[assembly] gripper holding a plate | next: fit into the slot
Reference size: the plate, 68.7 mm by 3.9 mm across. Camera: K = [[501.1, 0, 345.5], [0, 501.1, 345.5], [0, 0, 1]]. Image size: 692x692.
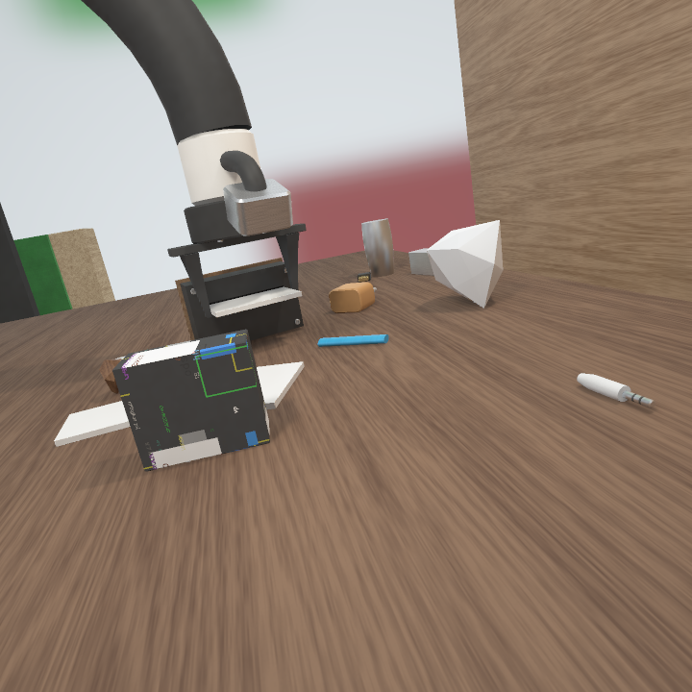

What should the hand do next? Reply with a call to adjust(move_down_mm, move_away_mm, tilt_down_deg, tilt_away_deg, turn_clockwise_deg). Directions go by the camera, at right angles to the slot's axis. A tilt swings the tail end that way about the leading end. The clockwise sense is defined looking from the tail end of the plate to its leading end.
adjust(-0.4, 0.1, 0, 0, 0)

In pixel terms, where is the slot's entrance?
(245, 297)

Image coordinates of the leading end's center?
(246, 298)

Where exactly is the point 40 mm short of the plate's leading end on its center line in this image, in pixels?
(258, 303)

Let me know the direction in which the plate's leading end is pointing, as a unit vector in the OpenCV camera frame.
[-0.42, -0.18, 0.89]

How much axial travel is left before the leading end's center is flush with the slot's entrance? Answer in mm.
Hard to tell from this far: roughly 0 to 11 mm. A closer look would settle it.

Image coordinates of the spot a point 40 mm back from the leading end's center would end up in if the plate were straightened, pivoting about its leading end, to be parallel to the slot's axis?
(259, 303)
